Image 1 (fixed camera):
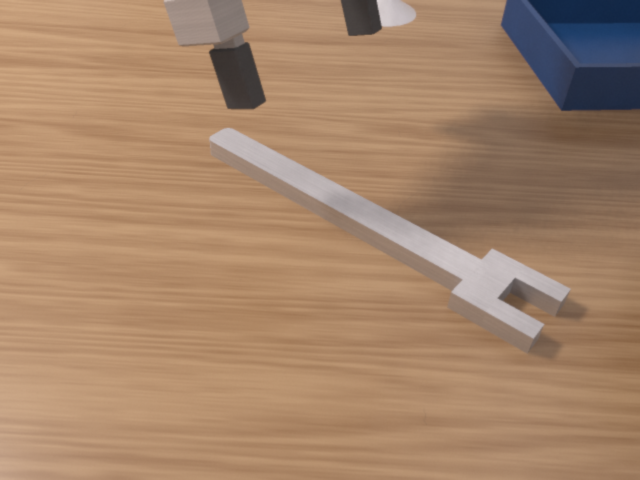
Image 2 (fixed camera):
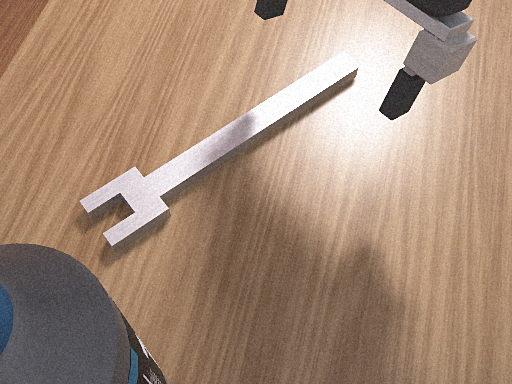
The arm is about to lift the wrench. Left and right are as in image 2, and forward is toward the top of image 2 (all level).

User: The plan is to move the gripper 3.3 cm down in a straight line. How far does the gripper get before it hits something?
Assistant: All the way
